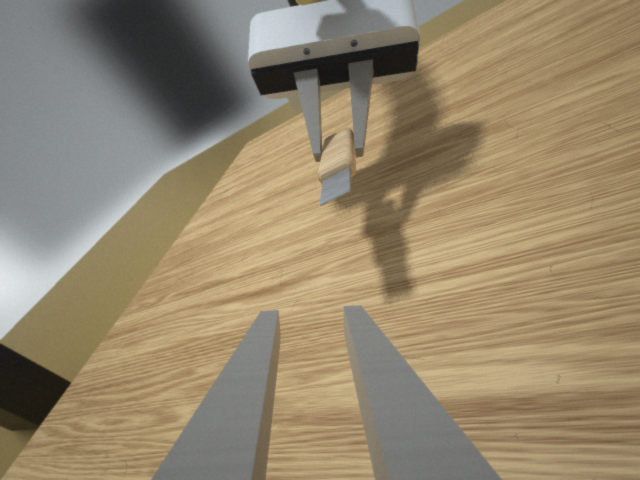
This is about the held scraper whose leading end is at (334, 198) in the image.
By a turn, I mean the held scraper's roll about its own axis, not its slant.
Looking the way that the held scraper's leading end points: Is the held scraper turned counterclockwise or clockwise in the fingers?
clockwise
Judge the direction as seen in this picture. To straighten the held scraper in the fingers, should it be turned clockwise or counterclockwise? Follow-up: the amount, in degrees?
clockwise, 21.0°
